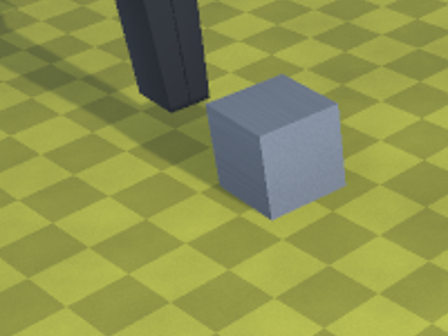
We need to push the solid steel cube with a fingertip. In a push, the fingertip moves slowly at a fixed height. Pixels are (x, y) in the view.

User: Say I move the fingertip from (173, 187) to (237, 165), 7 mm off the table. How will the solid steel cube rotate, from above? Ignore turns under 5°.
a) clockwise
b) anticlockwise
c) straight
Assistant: a
